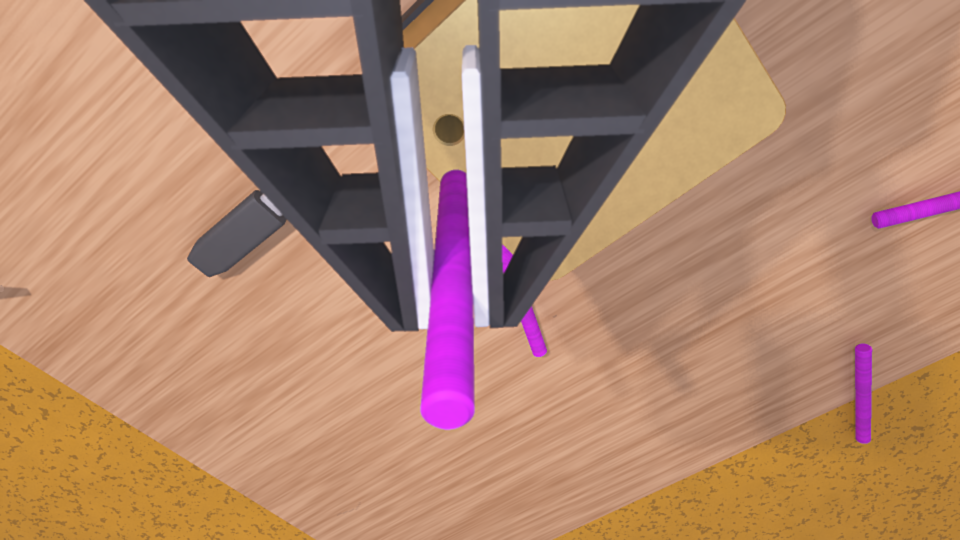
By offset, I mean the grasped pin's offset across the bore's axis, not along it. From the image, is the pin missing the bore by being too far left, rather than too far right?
No
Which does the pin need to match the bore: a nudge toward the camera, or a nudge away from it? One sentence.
It needs a nudge away from the camera.
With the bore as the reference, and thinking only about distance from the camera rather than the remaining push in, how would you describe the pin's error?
Closer to the camera than the target
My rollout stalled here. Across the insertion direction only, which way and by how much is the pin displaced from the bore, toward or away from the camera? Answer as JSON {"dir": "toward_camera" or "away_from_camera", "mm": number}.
{"dir": "toward_camera", "mm": 2.5}
